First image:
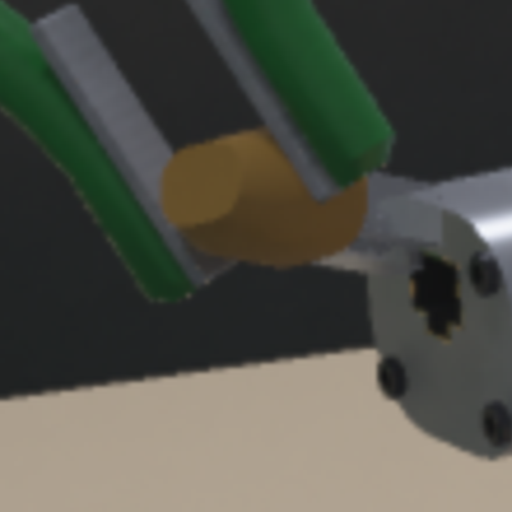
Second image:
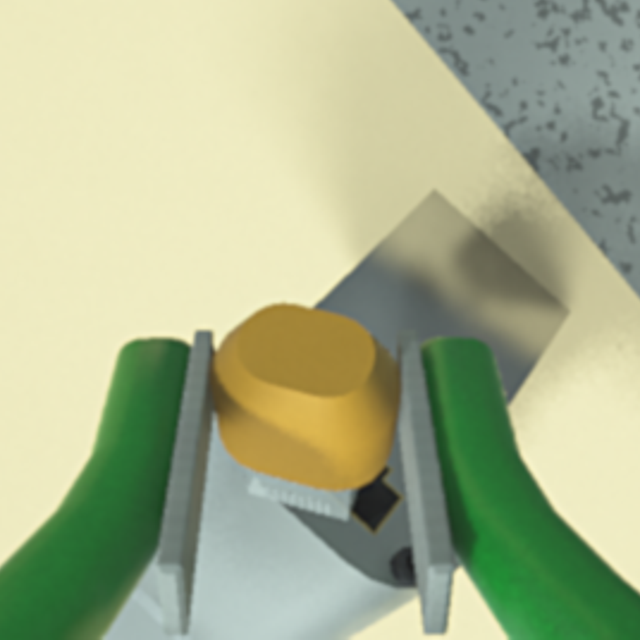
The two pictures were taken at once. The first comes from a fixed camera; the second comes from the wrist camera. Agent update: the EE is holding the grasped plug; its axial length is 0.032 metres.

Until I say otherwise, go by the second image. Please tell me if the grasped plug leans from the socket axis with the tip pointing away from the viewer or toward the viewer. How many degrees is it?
Away, 24°
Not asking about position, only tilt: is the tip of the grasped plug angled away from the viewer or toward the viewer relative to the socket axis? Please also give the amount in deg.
Away, 24°
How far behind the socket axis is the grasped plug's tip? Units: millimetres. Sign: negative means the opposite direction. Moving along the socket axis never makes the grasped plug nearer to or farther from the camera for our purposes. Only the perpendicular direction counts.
-9.5
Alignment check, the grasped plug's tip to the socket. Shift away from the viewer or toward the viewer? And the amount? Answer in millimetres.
Away, 9.5 mm
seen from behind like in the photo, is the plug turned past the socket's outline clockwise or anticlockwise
anticlockwise
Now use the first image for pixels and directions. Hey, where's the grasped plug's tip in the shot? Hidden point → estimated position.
(404,224)
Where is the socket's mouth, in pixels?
(435,286)
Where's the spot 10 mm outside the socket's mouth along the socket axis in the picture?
(355,303)
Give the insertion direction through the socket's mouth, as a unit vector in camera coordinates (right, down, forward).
[0.88, -0.23, 0.42]
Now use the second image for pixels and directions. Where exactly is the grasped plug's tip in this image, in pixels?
(305,481)
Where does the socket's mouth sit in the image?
(351,482)
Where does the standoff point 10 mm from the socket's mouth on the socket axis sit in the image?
(394,446)
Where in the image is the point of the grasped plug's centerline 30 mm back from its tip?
(305,361)
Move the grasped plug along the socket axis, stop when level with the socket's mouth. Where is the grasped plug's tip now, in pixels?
(284,500)
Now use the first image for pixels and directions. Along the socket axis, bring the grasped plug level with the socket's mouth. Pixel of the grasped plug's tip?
(447,216)
